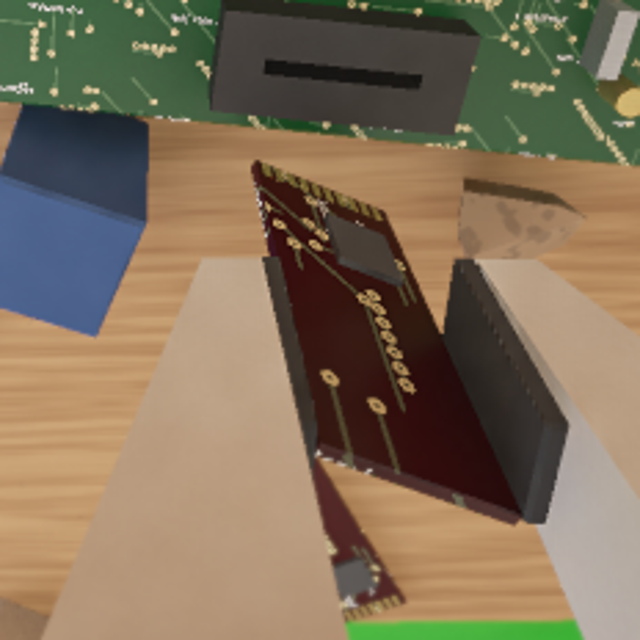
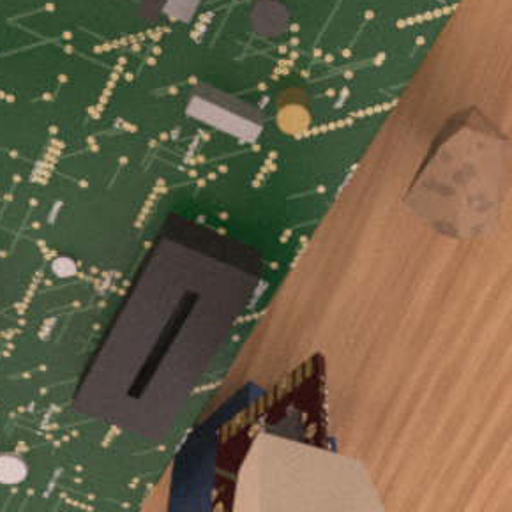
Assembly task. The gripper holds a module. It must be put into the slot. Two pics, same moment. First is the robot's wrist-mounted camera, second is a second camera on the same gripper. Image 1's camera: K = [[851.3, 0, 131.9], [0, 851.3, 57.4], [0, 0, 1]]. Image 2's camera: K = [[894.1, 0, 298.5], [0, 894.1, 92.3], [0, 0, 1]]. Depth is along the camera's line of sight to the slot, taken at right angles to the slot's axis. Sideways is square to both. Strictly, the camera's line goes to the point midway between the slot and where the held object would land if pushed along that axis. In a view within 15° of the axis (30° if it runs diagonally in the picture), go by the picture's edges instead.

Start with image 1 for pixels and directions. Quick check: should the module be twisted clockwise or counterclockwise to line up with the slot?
counterclockwise
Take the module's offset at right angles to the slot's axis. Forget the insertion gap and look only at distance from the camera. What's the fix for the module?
Move it toward the camera.
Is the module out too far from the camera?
Yes
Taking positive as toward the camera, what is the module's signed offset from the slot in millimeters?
-15.9 mm
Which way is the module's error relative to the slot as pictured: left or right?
Left
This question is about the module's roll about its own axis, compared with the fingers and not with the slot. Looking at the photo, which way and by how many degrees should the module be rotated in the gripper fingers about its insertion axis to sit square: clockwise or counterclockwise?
counterclockwise, 24.1°
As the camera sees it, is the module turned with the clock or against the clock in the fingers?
with
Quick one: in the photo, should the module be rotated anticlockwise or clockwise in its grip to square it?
It should be rotated anticlockwise in its grip.
